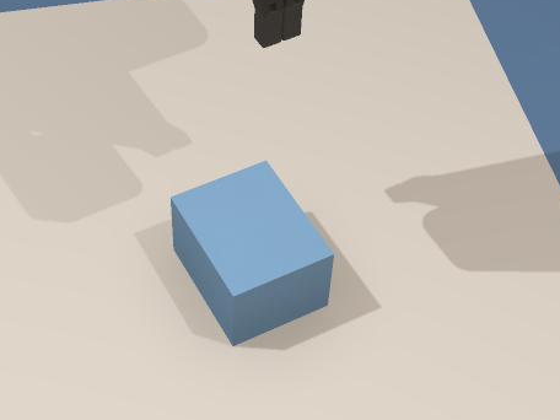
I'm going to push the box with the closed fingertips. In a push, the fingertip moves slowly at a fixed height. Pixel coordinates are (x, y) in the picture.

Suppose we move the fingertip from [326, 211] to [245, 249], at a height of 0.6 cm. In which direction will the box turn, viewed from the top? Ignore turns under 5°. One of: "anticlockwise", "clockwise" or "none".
anticlockwise
